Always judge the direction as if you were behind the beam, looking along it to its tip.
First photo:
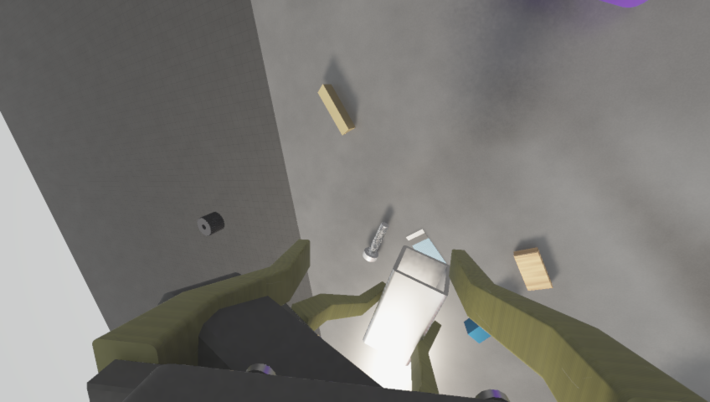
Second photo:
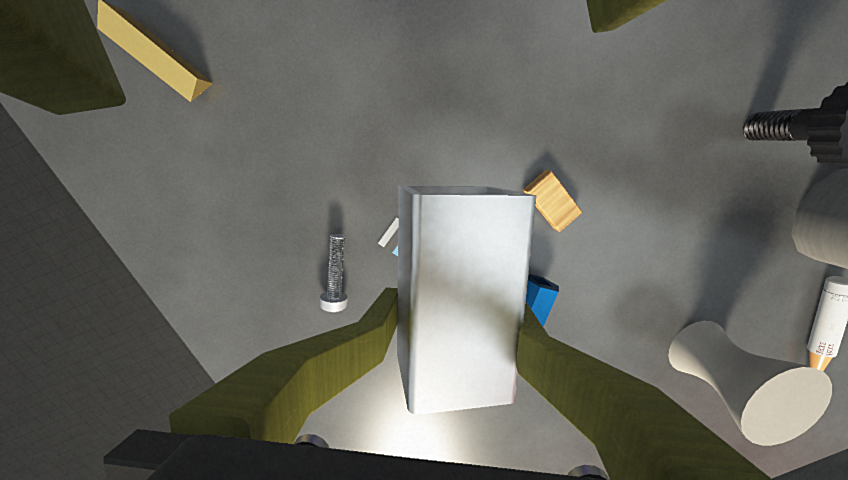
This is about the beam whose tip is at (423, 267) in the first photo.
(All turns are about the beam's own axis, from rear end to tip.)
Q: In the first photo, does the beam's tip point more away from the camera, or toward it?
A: Toward
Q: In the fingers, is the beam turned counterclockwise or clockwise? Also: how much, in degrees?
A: Clockwise, 17°
